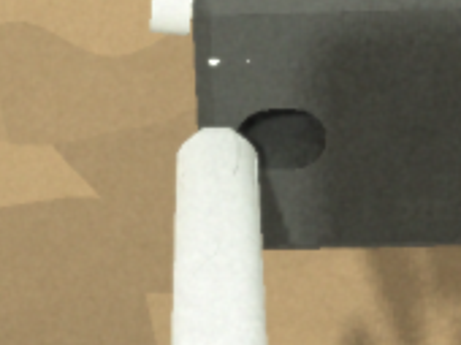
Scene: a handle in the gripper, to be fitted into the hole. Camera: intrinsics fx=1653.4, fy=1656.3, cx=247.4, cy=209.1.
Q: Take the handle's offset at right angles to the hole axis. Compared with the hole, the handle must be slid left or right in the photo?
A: Right

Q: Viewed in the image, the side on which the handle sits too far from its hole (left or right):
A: Left
